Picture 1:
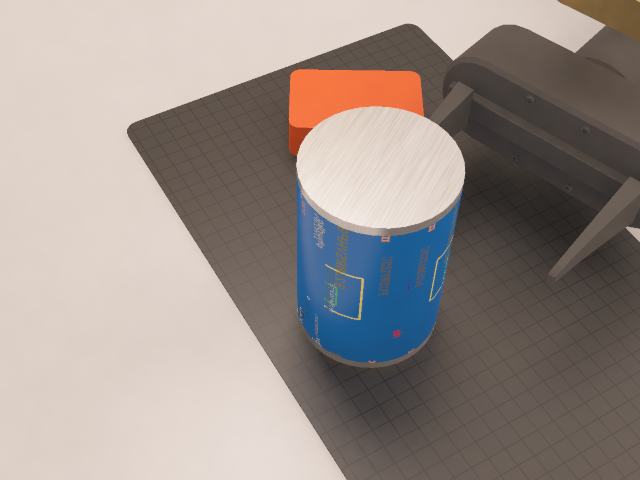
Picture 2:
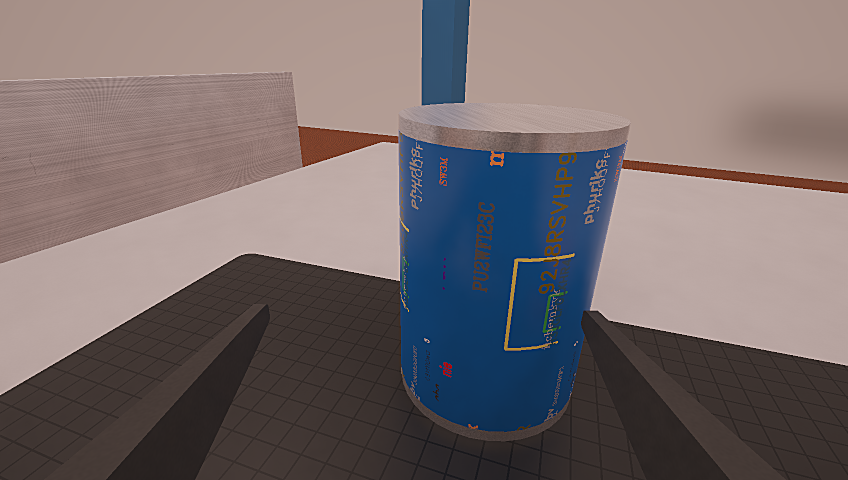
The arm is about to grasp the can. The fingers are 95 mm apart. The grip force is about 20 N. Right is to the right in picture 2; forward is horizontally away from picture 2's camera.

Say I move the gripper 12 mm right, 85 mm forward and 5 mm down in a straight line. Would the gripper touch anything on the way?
Yes
